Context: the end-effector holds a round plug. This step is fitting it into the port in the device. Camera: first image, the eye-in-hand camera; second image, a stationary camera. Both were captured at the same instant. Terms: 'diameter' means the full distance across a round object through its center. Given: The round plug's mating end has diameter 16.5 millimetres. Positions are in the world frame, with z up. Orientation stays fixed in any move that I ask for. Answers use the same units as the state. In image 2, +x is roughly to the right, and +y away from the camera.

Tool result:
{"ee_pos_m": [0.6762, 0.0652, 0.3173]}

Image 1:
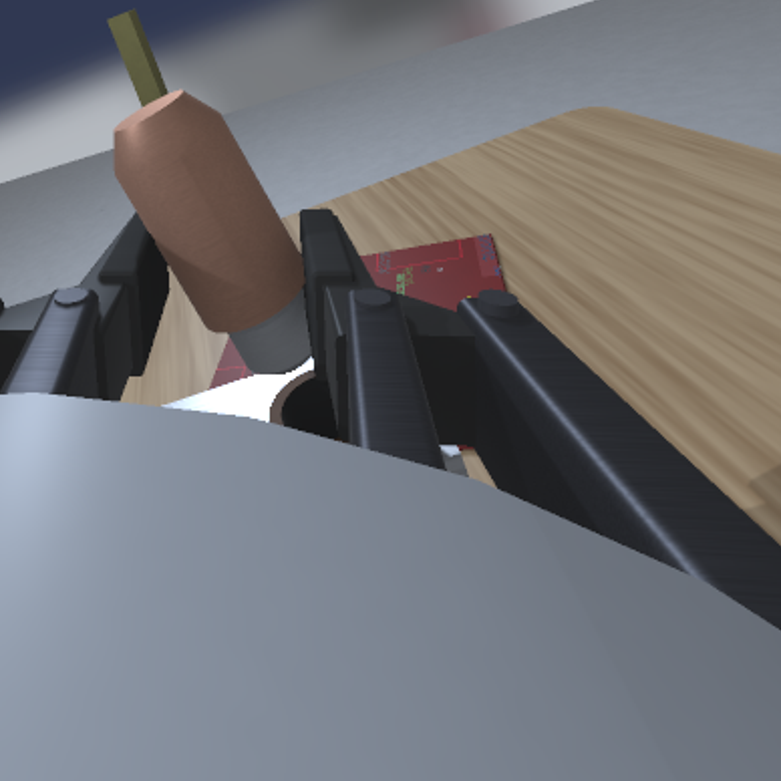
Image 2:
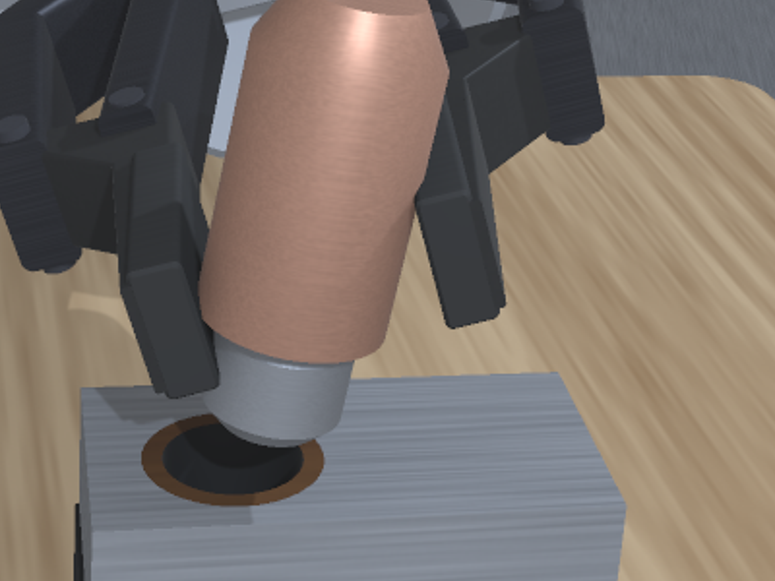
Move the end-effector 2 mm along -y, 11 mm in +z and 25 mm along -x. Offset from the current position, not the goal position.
[-0.0250, -0.0020, 0.0110]
